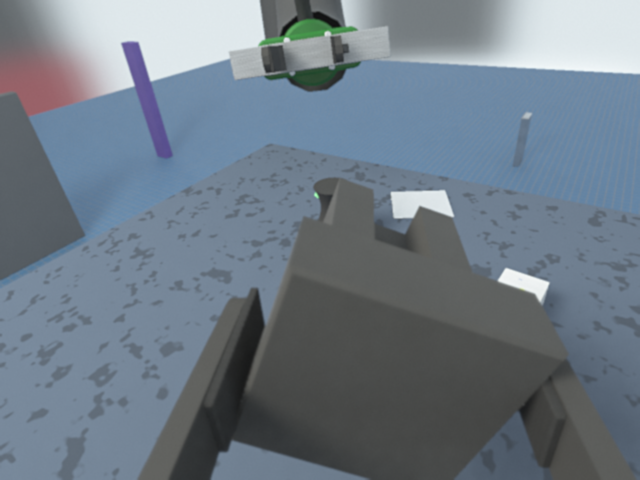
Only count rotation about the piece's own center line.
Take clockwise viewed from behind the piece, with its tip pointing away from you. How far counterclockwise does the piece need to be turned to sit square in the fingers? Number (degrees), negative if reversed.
22
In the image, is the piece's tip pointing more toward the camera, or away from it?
away
